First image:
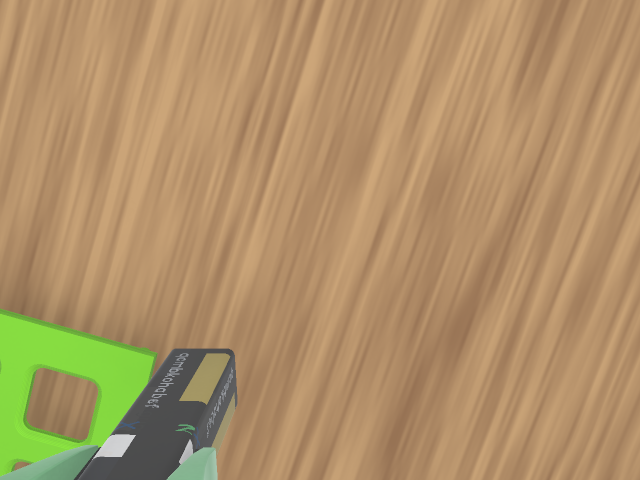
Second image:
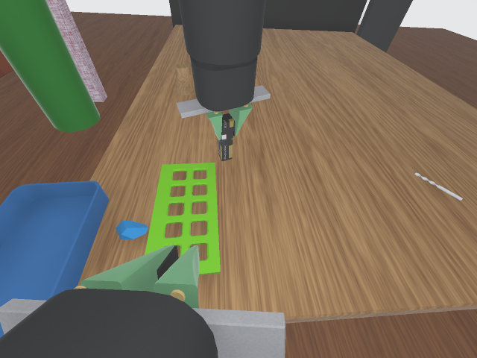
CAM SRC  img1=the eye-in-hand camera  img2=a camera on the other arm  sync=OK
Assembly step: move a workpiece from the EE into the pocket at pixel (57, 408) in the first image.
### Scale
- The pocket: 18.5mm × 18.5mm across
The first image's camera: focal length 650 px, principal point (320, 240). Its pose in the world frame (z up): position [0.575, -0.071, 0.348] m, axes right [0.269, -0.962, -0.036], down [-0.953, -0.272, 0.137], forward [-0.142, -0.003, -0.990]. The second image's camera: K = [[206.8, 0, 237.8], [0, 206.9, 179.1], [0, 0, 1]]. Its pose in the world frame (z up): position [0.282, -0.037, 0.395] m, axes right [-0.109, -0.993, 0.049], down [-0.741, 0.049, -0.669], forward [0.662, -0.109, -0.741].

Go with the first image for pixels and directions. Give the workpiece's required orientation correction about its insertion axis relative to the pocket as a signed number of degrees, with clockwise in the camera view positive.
17.0°
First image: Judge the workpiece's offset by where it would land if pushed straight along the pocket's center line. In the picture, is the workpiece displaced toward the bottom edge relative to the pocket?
No
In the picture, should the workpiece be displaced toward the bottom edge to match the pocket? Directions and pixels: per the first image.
Yes
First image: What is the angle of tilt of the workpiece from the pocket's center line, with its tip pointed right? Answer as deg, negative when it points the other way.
+1.6
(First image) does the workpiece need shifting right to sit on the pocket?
no
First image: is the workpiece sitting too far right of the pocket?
yes
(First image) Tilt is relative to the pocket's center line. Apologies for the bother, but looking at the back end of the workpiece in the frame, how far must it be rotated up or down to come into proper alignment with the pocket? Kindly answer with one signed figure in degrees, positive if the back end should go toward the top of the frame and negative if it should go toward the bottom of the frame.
+5.2°
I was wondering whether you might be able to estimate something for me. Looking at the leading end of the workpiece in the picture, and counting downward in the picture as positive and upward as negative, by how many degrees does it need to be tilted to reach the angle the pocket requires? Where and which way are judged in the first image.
+5.2°
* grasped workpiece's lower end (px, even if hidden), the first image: (204, 377)
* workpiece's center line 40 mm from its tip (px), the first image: (155, 467)
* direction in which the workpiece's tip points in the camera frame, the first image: [0.06, -0.23, 0.97]
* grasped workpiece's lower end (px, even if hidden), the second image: (225, 156)
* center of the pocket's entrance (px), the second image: (199, 173)
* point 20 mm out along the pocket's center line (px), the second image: (198, 163)
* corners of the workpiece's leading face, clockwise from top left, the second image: (218, 154), (228, 151), (232, 158), (222, 161)
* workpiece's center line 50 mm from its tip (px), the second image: (225, 129)
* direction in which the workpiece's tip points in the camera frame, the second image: [-0.06, 0.60, 0.80]
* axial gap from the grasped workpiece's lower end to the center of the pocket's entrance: 9.4 mm
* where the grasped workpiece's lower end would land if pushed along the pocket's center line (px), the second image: (225, 161)
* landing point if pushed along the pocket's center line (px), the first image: (211, 365)
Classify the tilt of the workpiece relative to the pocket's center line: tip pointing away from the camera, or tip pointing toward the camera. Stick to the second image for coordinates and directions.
away
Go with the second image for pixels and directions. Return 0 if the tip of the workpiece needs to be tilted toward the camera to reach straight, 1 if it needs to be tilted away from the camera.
0
